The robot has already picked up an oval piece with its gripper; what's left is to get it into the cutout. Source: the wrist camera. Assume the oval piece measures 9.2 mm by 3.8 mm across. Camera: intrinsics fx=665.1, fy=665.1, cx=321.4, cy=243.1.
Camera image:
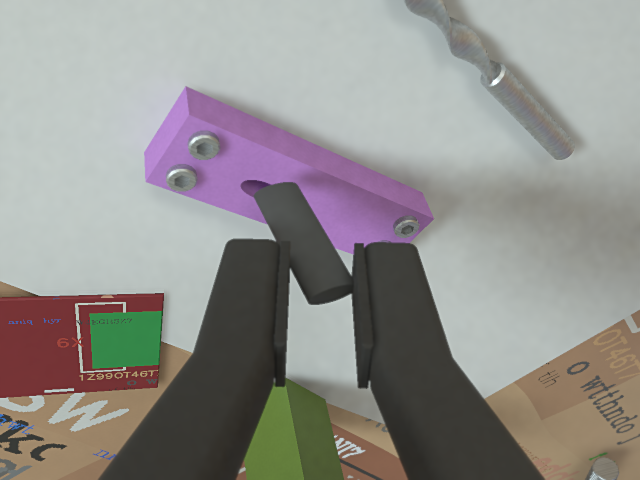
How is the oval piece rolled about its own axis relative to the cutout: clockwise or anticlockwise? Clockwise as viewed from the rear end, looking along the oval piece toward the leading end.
Anticlockwise
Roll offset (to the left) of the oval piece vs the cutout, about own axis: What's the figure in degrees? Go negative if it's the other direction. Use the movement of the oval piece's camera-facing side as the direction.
33
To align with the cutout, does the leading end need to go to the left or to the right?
Left
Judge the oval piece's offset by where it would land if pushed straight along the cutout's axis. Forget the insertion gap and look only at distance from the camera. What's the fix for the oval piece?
Move it away from the camera.
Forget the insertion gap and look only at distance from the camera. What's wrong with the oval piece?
Too close to the camera.
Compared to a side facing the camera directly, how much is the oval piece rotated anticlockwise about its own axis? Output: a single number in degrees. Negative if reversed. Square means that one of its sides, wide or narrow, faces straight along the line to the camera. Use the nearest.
-21
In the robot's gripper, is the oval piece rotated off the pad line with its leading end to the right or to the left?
Left
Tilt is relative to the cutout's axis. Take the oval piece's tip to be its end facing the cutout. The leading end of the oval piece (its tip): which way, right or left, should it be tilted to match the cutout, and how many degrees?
Right, 11°
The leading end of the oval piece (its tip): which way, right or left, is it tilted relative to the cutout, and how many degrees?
Left, 11°
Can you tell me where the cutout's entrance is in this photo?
(262,190)
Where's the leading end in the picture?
(275,191)
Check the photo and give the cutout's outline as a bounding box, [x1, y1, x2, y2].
[240, 179, 282, 201]
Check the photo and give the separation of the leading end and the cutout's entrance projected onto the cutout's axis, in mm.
7.0
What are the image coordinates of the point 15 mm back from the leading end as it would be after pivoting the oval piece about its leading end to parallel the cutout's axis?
(288,246)
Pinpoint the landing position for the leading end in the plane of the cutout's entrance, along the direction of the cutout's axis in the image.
(270,167)
